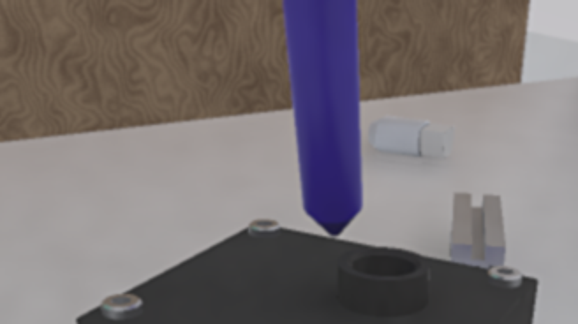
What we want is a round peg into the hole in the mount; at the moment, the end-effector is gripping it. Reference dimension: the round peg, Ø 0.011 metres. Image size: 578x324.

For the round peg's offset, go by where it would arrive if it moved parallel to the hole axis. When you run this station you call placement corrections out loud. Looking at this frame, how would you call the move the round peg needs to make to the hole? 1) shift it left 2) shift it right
2
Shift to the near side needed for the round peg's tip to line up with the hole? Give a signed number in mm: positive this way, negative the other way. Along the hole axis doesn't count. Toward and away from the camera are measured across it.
9
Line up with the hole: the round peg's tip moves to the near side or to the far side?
near side
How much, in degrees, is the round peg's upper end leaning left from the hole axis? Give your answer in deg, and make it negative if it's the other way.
2.8
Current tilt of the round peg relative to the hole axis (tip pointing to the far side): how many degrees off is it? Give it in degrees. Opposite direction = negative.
19.9
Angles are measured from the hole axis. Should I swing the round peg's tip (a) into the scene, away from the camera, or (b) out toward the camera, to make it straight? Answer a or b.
b
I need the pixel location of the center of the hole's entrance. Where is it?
(384, 262)
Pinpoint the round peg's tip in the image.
(334, 233)
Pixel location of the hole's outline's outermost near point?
(384, 274)
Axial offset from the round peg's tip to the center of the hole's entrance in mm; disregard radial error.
2 mm
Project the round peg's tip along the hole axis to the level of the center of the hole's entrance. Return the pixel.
(334, 244)
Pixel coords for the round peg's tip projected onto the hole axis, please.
(384, 250)
